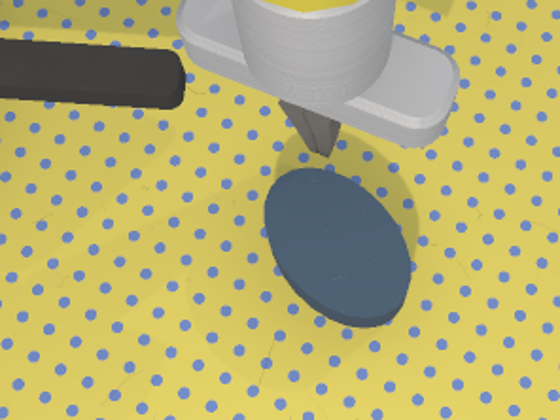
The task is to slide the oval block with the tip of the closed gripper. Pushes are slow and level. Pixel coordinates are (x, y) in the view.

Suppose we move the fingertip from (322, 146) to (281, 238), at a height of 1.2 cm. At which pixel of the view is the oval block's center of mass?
(337, 248)

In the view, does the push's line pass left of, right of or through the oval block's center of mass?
Left of it

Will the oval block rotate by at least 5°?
Yes
